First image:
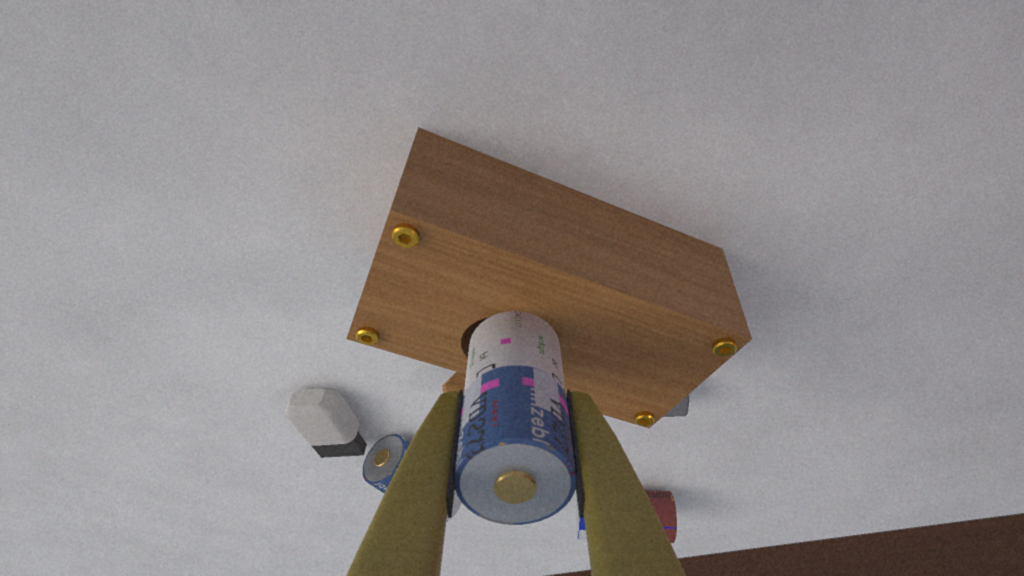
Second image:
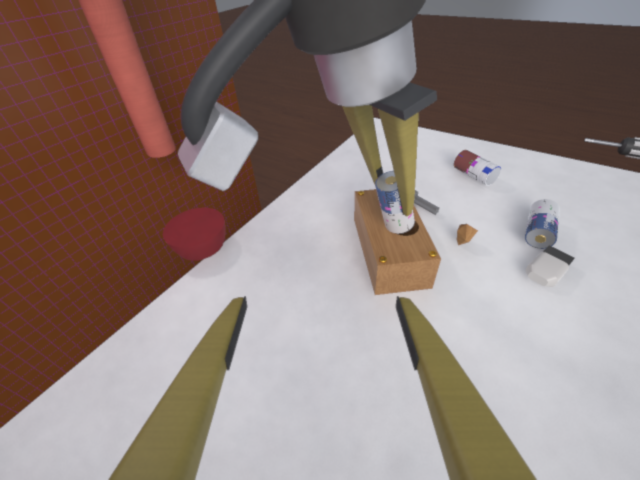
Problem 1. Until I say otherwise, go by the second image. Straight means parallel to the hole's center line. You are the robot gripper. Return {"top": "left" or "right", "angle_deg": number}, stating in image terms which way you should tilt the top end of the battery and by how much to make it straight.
{"top": "right", "angle_deg": 13}
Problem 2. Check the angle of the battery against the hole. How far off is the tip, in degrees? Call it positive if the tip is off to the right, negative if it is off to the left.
+13°
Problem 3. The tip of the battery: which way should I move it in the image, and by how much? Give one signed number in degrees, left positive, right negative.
13°
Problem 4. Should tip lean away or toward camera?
toward
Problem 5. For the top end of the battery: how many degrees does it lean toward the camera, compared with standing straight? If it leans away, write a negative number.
+9°
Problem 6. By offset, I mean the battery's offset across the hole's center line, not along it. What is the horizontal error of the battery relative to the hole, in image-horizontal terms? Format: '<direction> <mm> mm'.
left 4.2 mm
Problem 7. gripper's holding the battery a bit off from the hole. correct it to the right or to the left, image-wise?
to the right
